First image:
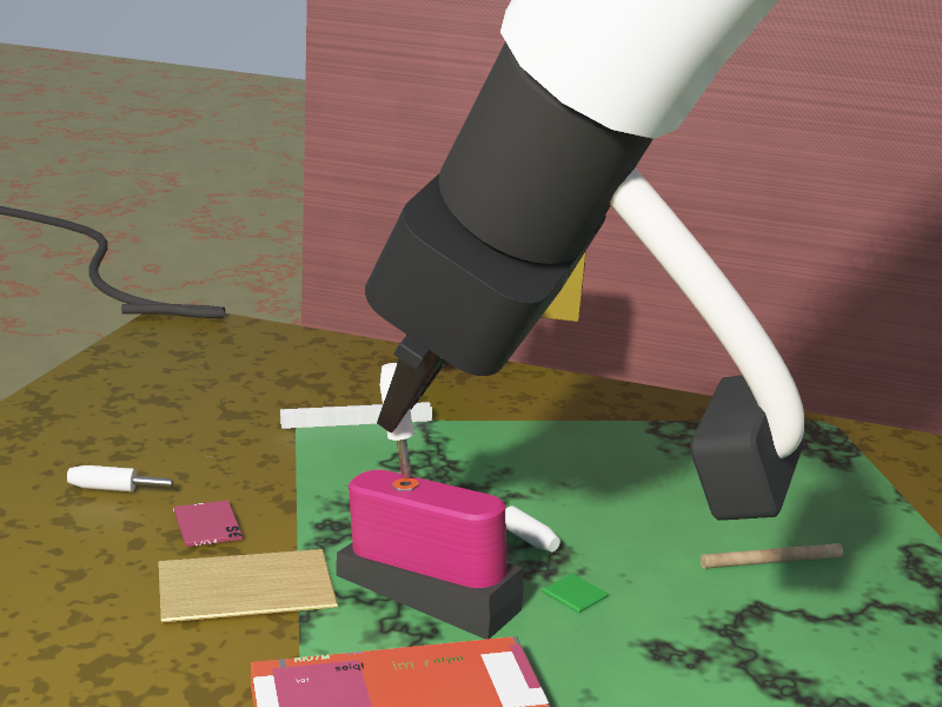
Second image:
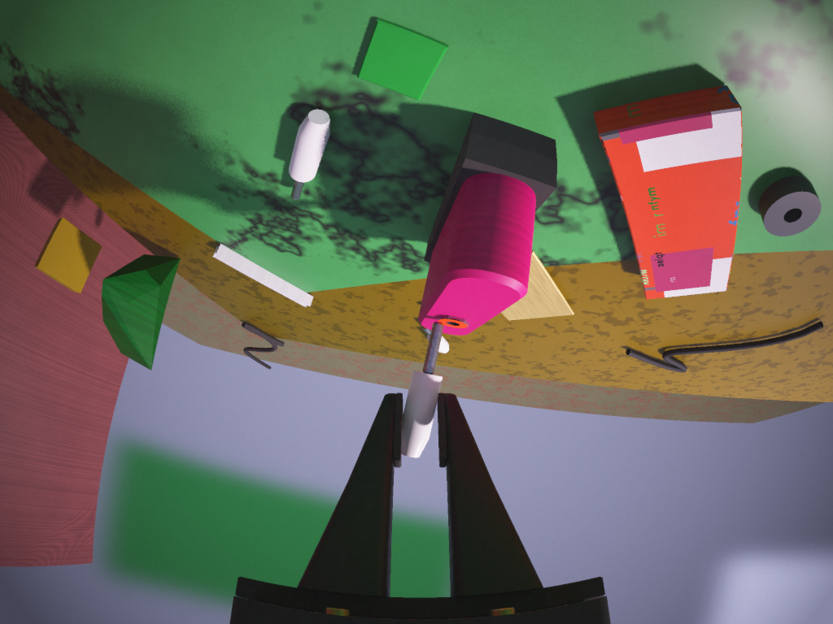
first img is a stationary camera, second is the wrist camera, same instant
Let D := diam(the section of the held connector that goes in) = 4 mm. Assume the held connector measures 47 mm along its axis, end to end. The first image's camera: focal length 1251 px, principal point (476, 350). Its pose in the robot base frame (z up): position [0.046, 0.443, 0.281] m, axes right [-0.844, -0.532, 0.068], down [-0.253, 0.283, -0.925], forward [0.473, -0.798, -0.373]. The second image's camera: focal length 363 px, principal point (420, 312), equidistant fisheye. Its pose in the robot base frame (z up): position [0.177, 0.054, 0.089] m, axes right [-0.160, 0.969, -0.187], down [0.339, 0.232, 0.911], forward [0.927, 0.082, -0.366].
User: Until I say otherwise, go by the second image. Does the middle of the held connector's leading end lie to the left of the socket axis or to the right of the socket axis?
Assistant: left

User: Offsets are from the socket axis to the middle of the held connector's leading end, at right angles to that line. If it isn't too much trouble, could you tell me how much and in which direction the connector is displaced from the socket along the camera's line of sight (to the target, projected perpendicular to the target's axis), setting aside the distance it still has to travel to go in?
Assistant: 2 mm away from the camera

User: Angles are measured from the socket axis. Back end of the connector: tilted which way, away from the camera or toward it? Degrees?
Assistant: Away from the camera, 6.0°

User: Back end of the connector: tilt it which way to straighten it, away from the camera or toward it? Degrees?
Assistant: Toward the camera, 6.0°

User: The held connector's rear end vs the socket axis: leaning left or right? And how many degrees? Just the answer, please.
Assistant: 0.7° left
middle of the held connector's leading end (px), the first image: (407, 477)
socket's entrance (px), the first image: (405, 483)
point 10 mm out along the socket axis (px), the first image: (404, 460)
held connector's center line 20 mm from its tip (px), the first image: (400, 430)
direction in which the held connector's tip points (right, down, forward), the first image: [0.12, 0.96, 0.26]
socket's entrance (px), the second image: (452, 323)
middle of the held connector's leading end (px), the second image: (438, 322)
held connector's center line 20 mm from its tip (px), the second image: (426, 379)
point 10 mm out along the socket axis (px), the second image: (447, 351)
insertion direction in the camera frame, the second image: [0.20, -0.95, 0.25]
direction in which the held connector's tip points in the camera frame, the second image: [0.21, -0.96, 0.15]
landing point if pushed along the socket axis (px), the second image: (438, 322)
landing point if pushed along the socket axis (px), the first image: (407, 478)

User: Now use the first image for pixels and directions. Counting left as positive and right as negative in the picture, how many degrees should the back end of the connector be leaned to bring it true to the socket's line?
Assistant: -5.0°
